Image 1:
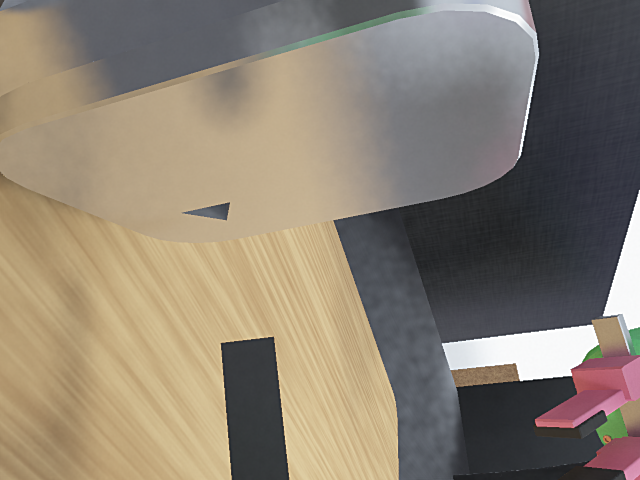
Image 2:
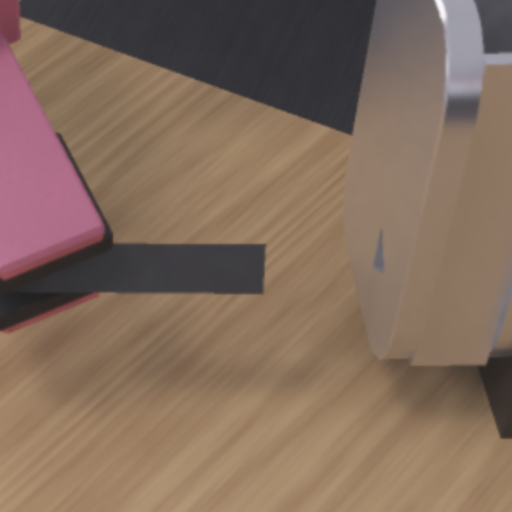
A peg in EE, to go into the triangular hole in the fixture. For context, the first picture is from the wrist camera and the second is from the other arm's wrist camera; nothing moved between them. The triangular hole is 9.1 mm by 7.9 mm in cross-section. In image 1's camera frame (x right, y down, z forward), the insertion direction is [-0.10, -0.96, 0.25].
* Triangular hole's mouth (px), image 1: [212, 212]
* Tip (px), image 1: [247, 341]
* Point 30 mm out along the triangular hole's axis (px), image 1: [223, 396]
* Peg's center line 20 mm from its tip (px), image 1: [260, 469]
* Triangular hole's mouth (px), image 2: [379, 255]
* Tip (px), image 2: [262, 269]
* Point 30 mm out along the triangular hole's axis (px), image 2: [210, 260]
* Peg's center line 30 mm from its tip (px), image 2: [92, 267]
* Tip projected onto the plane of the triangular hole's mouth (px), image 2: [387, 265]
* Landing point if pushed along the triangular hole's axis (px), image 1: [238, 218]
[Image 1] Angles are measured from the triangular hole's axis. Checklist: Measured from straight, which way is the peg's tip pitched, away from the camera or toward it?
The tip is pitched 2° away from the camera.
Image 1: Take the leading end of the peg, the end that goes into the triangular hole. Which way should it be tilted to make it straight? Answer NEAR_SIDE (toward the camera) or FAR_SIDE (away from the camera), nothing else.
NEAR_SIDE
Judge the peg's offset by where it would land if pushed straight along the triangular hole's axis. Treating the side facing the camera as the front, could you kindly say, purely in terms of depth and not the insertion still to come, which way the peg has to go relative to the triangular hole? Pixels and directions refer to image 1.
Toward the front
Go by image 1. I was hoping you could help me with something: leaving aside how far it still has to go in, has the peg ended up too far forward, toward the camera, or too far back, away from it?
back
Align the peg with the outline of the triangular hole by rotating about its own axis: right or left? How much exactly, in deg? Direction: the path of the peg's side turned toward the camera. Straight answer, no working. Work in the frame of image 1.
Left, 23°
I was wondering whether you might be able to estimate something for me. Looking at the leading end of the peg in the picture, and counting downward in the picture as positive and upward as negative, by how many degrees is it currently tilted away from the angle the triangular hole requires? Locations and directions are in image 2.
+2°
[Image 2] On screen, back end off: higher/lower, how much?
Higher, 2°
